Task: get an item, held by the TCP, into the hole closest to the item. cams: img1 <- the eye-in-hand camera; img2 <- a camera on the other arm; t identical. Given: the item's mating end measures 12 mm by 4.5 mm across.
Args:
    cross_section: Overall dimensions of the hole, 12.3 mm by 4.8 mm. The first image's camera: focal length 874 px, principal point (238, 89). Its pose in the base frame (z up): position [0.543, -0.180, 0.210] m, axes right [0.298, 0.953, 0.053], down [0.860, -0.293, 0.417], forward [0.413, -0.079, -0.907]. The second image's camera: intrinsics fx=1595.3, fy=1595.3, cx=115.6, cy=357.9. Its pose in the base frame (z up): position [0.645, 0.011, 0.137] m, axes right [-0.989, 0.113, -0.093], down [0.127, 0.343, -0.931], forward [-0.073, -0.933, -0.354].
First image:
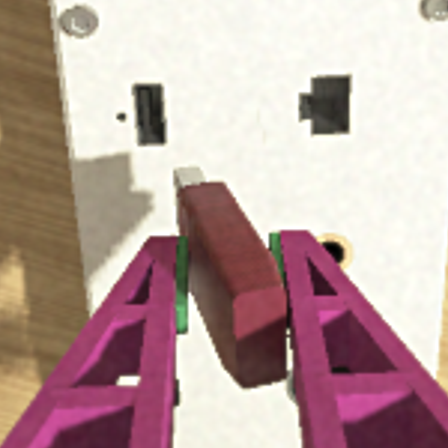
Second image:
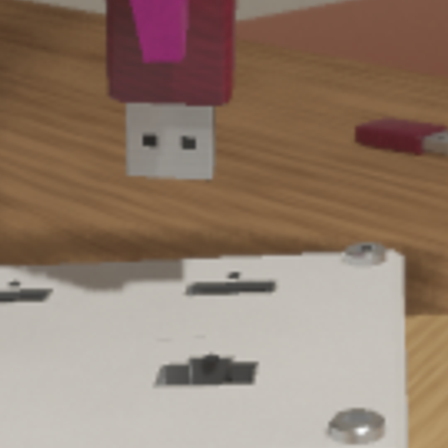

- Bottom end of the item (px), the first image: (187, 198)
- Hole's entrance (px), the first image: (150, 114)
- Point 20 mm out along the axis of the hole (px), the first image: (145, 167)
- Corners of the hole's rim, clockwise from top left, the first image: (134, 85), (160, 84), (165, 142), (139, 144)
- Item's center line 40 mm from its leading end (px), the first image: (254, 325)
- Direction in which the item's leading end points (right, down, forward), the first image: [-0.27, -0.29, 0.92]
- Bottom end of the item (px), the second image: (170, 171)
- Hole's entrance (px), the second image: (231, 288)
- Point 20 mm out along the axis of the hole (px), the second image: (221, 155)
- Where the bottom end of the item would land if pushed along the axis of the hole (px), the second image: (182, 304)
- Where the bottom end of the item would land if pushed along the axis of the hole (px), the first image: (187, 143)

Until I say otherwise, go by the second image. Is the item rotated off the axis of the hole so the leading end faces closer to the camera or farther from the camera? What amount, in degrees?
Farther, 14 degrees

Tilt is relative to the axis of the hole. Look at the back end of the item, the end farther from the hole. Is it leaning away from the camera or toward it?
Toward it

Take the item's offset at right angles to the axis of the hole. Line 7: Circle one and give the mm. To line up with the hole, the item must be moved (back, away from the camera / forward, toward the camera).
Back, away from the camera, 5.8 mm

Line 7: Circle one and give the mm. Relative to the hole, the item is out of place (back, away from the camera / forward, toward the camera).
Forward, toward the camera, 5.8 mm

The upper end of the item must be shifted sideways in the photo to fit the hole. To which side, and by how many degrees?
Left, 5°

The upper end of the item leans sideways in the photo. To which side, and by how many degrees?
Right, 5°

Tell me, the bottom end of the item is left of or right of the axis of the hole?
Left

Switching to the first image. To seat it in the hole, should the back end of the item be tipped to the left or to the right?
left

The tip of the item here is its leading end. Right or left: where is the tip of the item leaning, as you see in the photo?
left

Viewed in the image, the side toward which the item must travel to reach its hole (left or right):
Left

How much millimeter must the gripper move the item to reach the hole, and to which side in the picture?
7.3 mm to the left
